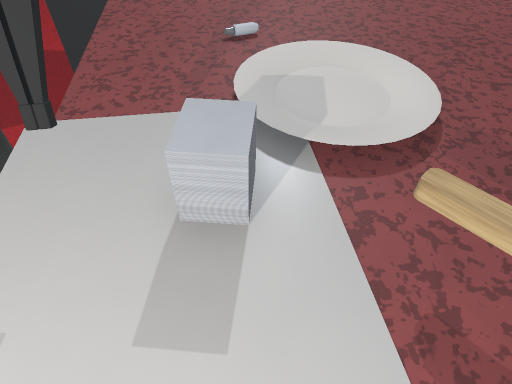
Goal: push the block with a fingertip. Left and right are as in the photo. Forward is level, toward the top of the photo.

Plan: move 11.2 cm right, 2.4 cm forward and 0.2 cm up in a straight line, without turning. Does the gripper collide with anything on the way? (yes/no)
no
